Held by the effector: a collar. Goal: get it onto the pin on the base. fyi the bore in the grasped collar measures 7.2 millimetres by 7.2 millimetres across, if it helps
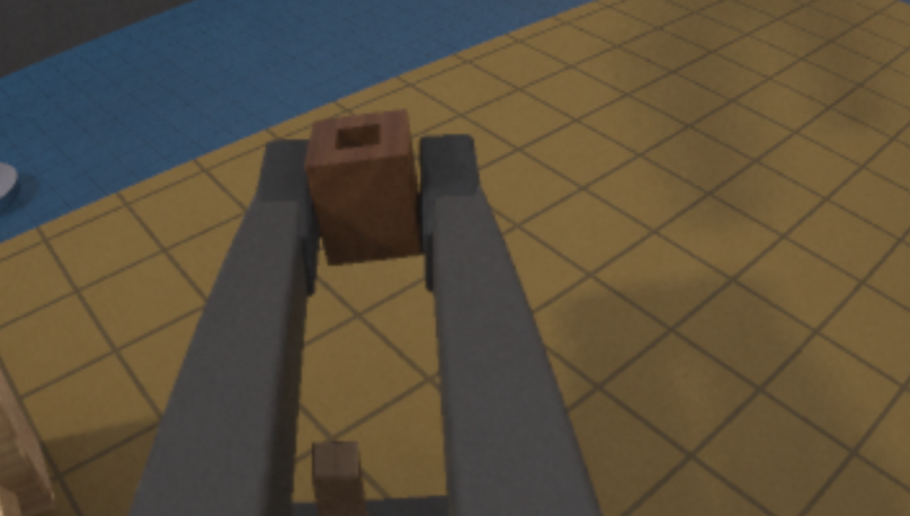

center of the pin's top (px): (334, 458)
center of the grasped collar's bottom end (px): (376, 234)
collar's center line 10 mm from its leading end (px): (366, 184)
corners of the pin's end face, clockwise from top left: (311, 440), (357, 438), (358, 476), (311, 477)
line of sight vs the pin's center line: 36 degrees
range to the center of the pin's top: 11.5 cm
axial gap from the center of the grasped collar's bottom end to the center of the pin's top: 1.7 mm
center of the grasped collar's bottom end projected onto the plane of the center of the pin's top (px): (376, 242)
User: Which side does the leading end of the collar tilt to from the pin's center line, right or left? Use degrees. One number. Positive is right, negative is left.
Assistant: +6
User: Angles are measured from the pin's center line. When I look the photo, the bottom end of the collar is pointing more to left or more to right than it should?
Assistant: right
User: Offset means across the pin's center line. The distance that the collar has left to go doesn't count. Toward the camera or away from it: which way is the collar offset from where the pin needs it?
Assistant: Away
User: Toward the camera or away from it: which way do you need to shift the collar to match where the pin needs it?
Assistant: Toward
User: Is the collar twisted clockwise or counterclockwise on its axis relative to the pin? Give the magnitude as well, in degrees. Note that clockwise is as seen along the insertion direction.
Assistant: 2 degrees clockwise
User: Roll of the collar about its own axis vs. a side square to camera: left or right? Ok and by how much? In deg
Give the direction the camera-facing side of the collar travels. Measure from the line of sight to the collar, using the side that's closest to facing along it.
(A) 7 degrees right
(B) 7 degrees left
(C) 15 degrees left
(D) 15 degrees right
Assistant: B
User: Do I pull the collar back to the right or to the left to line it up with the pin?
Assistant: left
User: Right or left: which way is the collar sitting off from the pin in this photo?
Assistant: right
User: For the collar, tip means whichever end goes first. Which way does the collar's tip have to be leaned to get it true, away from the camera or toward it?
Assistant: Away
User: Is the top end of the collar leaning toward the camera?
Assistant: No
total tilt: 8 degrees
